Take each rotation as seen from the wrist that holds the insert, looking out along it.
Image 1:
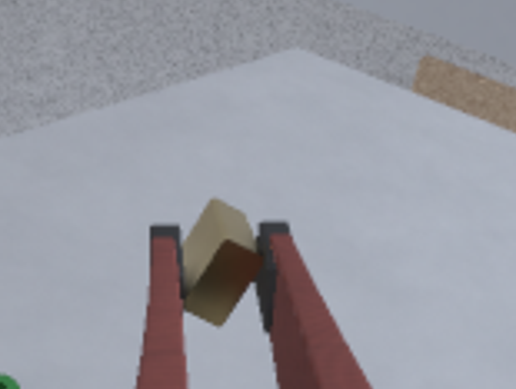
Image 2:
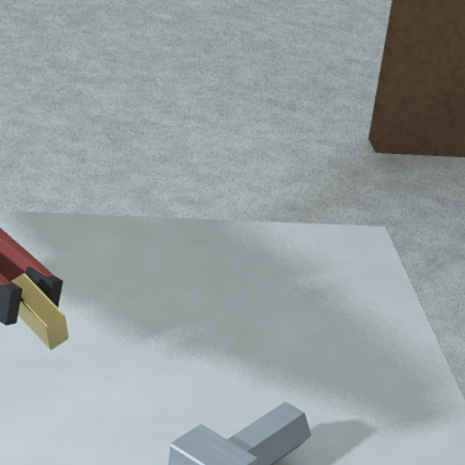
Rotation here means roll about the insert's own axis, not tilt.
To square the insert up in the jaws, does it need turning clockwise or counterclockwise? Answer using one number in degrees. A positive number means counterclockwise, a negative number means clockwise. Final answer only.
30
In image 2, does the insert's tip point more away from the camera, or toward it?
Toward
